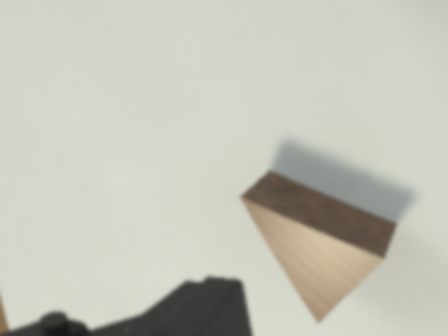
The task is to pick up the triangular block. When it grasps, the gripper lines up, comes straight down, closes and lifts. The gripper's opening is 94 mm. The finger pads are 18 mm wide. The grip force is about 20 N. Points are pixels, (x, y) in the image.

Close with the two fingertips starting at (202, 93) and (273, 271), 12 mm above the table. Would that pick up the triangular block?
No.
